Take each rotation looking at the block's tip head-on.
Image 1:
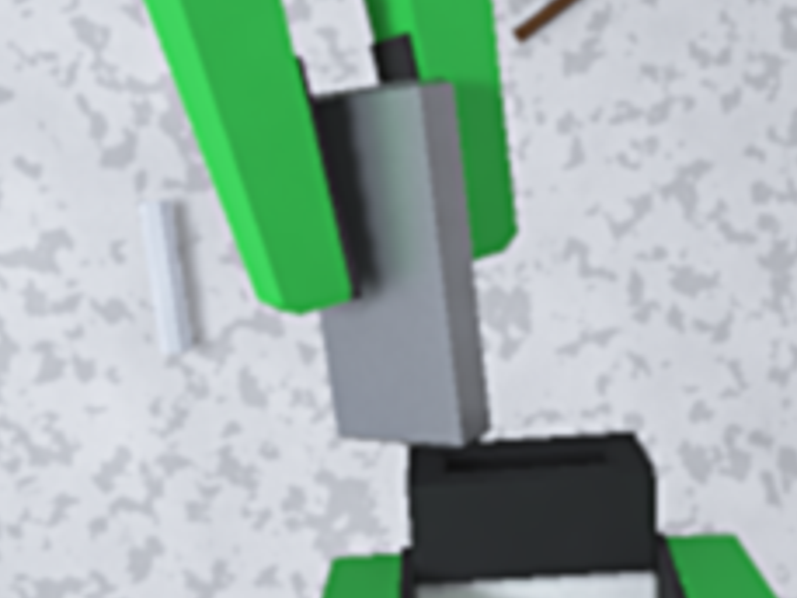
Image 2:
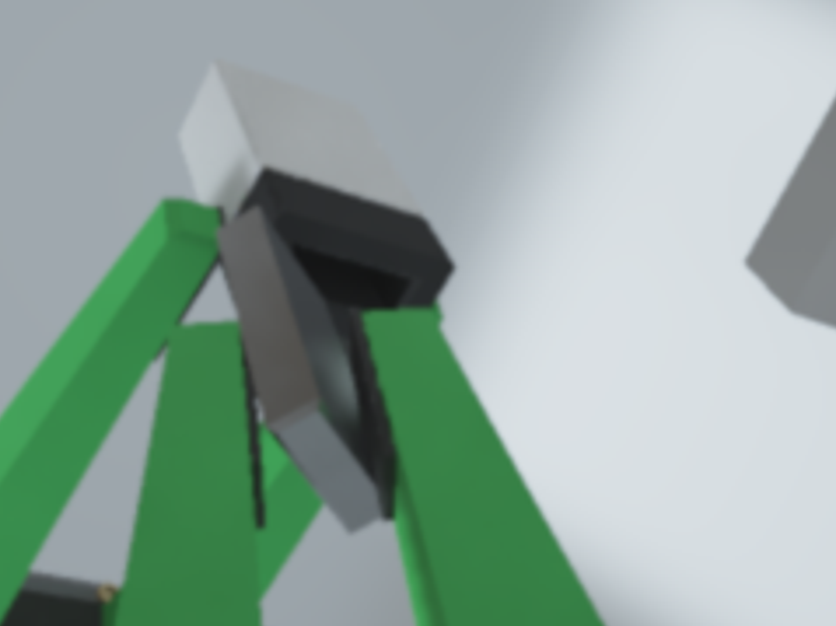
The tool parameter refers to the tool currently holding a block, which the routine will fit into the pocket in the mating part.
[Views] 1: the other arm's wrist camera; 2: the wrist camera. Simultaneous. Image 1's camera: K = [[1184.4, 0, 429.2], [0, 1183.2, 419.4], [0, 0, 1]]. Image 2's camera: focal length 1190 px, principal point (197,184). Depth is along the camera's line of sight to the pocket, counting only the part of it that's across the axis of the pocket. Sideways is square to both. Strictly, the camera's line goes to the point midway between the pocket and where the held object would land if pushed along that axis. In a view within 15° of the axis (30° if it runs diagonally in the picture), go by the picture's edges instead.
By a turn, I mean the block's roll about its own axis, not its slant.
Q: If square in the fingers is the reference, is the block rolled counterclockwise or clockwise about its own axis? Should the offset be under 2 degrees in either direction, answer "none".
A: clockwise
